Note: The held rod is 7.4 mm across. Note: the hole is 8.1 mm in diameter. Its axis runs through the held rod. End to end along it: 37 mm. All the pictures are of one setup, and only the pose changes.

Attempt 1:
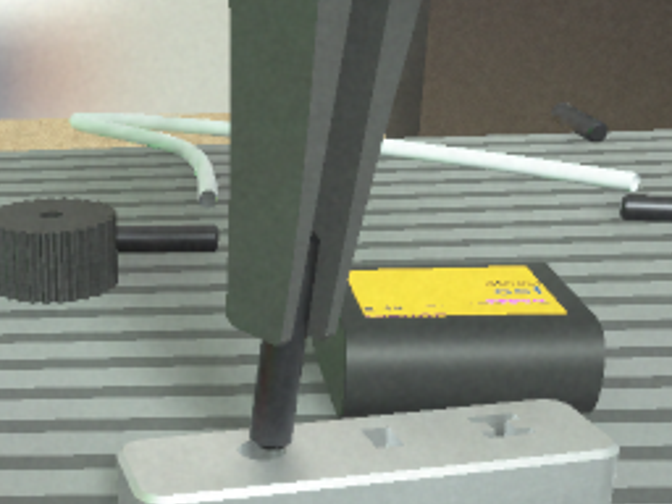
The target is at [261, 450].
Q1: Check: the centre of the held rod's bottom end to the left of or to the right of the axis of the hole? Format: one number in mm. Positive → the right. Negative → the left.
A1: 1
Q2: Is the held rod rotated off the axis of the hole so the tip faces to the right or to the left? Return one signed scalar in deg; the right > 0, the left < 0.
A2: -5
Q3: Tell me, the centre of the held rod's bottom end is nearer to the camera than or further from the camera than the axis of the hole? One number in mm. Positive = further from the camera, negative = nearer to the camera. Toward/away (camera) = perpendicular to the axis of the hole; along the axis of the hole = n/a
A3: 1
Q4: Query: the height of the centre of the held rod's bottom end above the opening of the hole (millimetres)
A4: 0 mm

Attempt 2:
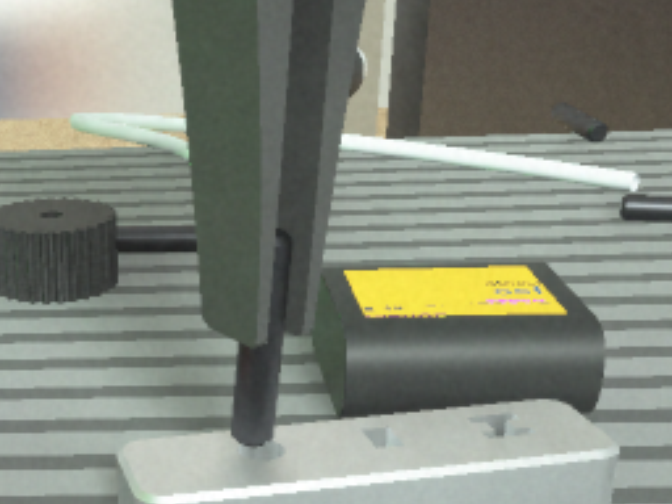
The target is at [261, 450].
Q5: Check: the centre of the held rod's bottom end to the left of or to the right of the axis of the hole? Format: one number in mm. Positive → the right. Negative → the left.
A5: -2
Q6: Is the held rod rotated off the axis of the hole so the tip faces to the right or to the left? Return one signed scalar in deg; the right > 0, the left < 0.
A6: -3
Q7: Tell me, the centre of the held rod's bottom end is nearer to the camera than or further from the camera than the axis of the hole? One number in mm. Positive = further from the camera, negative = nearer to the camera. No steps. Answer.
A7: 1
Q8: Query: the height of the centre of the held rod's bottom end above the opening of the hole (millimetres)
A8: 2 mm

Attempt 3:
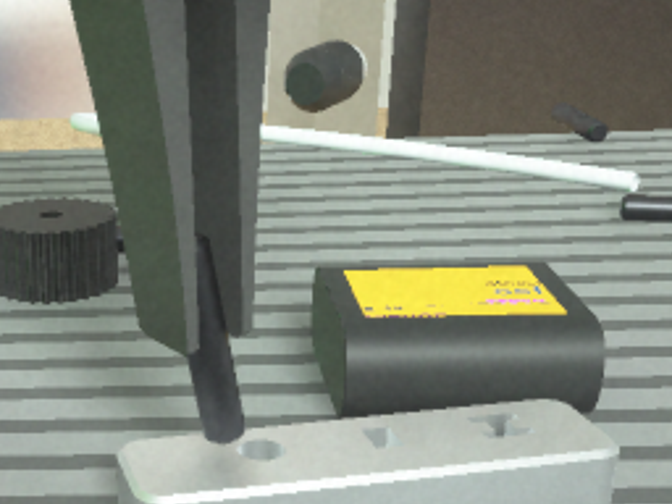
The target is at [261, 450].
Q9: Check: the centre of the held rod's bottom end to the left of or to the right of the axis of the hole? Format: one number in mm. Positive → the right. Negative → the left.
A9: -6
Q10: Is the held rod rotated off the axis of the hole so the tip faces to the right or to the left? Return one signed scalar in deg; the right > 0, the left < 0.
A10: 11
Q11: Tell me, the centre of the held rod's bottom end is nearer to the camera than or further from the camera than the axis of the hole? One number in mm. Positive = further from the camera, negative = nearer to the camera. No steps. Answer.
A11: 0
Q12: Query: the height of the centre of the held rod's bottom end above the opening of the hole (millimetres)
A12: 2 mm

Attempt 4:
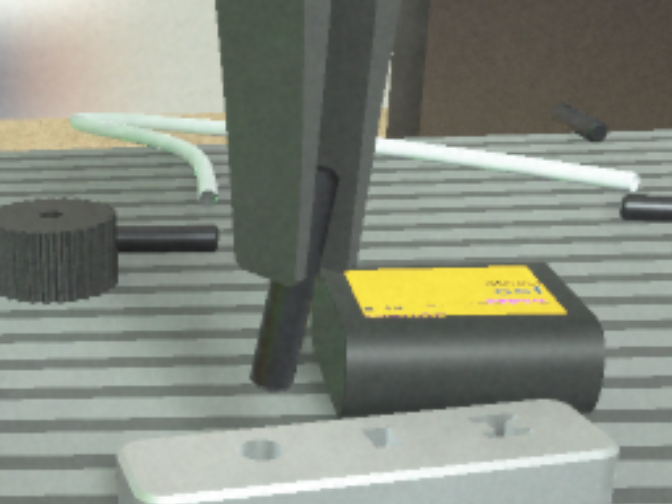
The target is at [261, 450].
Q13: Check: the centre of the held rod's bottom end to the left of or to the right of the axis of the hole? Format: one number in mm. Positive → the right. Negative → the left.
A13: 1
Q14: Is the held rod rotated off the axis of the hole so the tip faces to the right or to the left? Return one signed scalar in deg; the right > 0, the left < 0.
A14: -10
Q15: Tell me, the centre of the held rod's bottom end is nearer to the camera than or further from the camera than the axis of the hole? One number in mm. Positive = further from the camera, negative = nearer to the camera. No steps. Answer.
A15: 1
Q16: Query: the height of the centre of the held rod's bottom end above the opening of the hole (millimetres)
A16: 11 mm

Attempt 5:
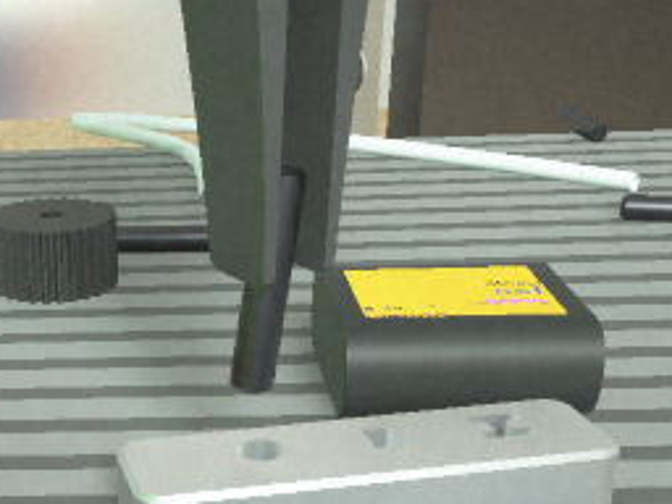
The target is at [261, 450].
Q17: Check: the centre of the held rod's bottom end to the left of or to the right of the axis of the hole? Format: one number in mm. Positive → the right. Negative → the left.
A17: -2
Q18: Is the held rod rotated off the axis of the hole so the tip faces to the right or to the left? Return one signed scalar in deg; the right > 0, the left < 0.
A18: -7
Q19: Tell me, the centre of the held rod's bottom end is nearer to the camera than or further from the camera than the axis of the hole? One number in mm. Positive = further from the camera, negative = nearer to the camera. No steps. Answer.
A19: -1
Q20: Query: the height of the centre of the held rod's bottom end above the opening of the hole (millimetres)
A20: 11 mm

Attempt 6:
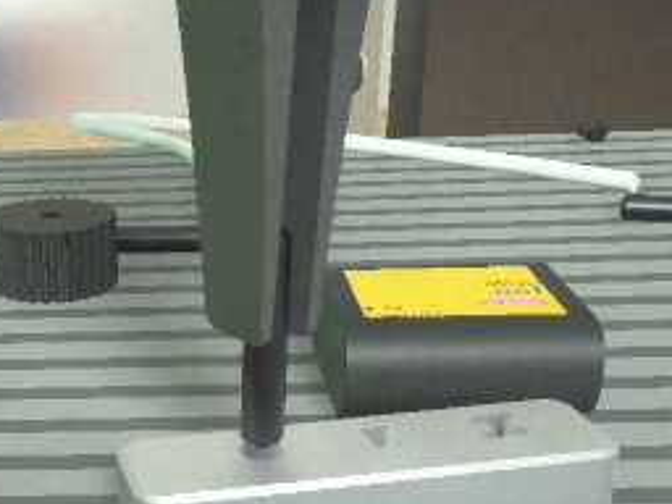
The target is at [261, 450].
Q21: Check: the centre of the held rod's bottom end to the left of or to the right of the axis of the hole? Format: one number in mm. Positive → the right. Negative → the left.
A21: 0
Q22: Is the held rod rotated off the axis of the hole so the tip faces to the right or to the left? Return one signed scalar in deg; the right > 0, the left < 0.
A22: 0
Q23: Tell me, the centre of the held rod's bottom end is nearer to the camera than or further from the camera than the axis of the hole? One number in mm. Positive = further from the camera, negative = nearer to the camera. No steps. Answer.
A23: 0
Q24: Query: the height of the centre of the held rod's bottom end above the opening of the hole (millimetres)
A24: 2 mm

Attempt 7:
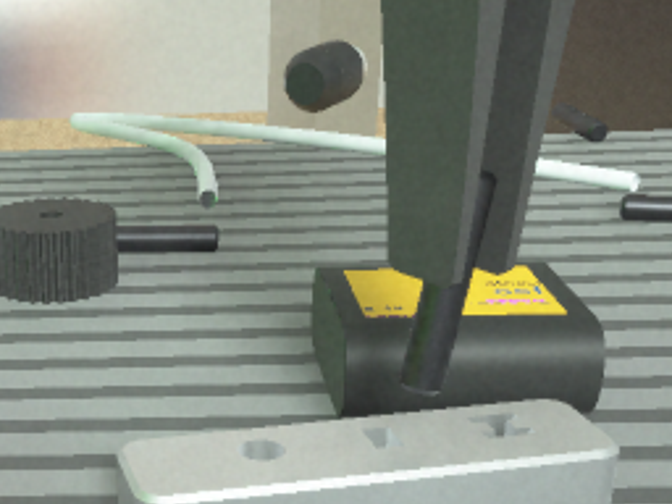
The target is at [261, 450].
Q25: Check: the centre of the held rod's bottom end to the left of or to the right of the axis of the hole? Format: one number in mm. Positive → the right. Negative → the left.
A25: 25
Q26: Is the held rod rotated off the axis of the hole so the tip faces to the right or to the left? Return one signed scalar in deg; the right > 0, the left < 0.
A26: -9
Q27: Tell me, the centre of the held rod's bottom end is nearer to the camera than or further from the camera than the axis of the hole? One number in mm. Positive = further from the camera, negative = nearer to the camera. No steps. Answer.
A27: 7
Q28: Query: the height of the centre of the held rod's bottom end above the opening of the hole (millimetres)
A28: 9 mm
